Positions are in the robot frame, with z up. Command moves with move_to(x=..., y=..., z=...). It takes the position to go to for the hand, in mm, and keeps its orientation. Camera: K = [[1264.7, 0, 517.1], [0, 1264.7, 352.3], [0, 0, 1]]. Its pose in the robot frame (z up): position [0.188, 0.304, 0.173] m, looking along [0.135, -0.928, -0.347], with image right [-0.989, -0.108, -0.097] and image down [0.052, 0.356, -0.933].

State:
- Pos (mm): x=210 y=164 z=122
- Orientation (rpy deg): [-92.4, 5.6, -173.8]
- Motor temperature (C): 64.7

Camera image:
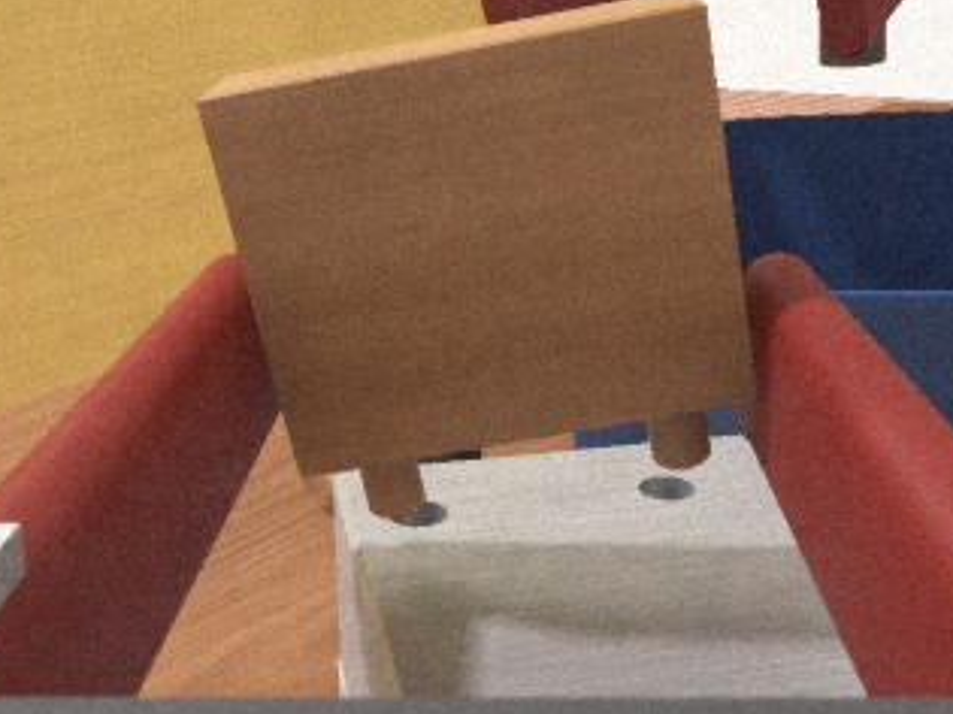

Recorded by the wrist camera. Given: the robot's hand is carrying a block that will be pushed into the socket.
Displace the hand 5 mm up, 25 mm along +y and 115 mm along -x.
move_to(x=95, y=189, z=127)
